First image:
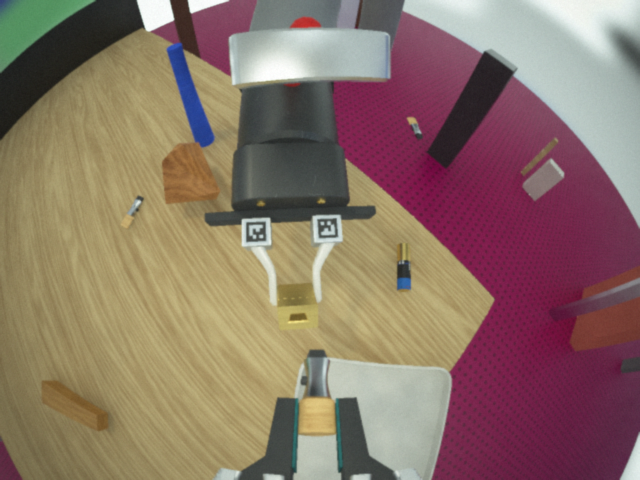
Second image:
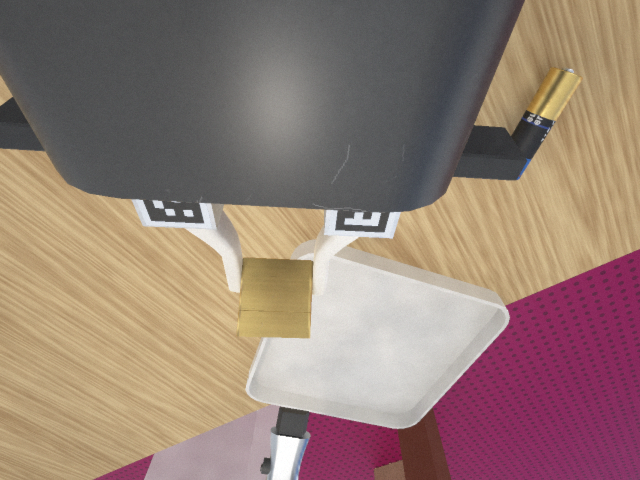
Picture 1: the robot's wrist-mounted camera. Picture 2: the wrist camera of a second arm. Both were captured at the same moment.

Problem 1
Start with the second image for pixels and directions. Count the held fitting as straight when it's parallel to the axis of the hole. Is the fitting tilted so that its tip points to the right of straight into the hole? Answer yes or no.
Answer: yes
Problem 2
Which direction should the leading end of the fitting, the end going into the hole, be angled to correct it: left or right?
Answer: left
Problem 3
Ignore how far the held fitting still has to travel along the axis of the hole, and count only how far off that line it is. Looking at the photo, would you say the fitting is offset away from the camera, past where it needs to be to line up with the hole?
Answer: Yes
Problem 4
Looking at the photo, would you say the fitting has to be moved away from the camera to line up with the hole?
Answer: No
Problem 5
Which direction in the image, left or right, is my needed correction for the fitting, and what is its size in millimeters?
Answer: Left, 7.4 mm
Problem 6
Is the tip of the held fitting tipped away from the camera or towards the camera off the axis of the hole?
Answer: towards
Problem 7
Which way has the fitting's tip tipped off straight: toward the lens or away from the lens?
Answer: Toward the lens, by 5°.
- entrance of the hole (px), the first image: (298, 317)
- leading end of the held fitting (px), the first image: (316, 352)
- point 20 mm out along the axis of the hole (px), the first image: (301, 341)
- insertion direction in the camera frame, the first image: [-0.15, -0.35, 0.93]
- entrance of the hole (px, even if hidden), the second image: (275, 336)
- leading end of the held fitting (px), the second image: (294, 411)
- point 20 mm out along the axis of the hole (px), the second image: (271, 403)
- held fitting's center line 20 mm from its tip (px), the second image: (282, 477)
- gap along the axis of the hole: 23.3 mm
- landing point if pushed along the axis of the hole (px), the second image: (298, 336)
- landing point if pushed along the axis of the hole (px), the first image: (311, 323)
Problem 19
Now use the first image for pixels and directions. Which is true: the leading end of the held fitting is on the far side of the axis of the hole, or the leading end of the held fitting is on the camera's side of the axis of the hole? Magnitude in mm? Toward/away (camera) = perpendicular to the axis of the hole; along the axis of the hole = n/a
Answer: far side, 5.9 mm
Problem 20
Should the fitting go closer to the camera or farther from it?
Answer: Closer
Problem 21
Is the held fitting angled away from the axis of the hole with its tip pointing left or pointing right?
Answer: right
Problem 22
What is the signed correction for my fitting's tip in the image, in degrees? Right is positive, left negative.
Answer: -8°
